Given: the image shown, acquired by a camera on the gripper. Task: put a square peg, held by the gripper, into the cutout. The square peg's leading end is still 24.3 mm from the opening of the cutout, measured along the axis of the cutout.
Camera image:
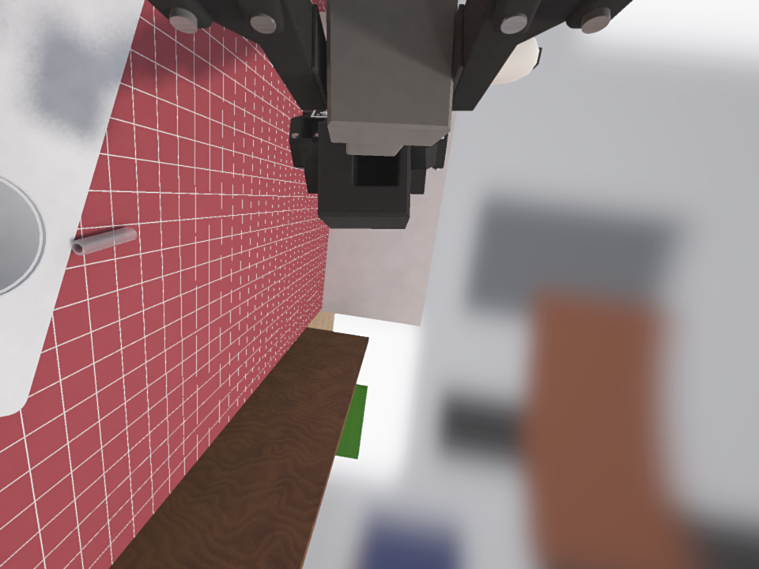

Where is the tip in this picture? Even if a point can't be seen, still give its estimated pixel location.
(371, 129)
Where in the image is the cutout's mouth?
(376, 162)
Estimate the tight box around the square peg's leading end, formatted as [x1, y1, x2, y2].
[348, 103, 394, 153]
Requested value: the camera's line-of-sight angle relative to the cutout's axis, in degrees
19
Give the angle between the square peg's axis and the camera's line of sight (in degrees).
13
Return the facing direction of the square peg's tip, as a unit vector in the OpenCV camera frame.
[-0.09, -0.20, 0.97]
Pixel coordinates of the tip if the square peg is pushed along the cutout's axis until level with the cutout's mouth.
(373, 149)
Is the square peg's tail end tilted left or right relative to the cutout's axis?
right
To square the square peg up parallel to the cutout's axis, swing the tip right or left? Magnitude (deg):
5° right
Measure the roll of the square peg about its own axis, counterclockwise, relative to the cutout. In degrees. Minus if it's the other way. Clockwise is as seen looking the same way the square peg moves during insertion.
0
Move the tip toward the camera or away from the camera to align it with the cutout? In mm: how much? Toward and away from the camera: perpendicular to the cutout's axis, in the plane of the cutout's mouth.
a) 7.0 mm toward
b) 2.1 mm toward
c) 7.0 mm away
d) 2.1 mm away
a
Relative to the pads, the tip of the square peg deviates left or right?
left
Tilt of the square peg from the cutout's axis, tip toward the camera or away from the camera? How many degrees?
11° away
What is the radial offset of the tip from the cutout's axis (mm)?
7.1
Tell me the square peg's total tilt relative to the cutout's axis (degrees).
13
